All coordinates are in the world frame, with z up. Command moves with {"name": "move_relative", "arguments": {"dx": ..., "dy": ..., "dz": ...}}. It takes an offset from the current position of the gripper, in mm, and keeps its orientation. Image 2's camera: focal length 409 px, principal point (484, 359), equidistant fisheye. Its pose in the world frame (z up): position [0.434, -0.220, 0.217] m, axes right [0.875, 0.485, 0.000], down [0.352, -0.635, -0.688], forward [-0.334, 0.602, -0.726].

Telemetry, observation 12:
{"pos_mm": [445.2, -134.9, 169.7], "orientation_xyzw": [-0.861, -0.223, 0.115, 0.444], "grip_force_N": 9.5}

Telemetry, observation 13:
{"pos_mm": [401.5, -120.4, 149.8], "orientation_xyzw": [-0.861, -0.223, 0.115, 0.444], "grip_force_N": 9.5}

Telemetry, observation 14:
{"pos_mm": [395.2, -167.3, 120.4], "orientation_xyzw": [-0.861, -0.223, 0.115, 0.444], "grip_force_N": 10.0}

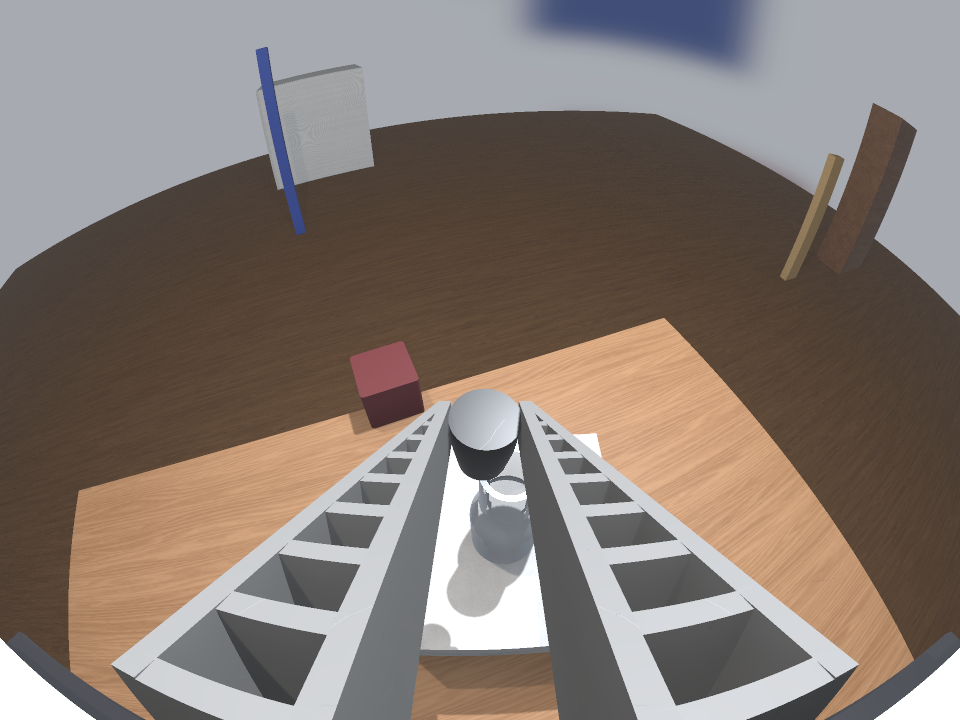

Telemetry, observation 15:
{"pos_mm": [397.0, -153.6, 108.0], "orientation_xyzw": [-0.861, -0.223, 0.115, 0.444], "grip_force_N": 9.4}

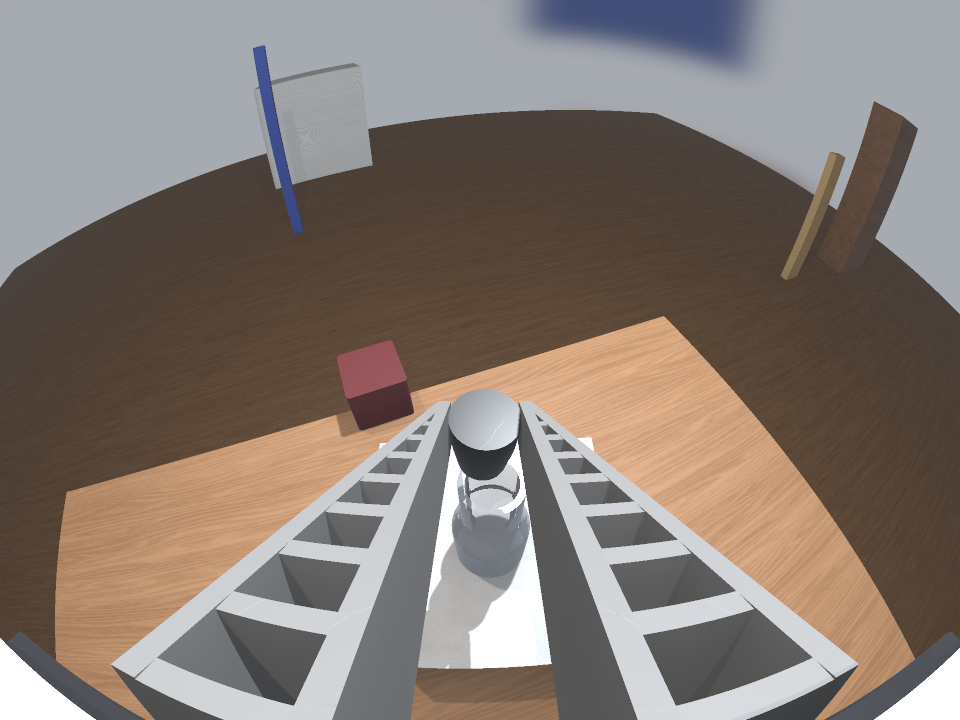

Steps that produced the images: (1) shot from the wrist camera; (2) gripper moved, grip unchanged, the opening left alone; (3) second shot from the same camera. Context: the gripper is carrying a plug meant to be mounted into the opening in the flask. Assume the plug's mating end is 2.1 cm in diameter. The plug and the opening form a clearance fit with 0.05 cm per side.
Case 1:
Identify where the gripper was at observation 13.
[401.5, -120.4, 149.8]
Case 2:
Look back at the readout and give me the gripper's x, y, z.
[397.0, -153.6, 108.0]
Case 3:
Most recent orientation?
[-0.861, -0.223, 0.115, 0.444]
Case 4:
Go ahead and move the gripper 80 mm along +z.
{"name": "move_relative", "arguments": {"dx": 0.0, "dy": 0.0, "dz": 80.0}}
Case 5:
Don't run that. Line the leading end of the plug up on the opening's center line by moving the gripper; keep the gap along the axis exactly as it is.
{"name": "move_relative", "arguments": {"dx": 3.4, "dy": 1.9, "dz": 0.0}}
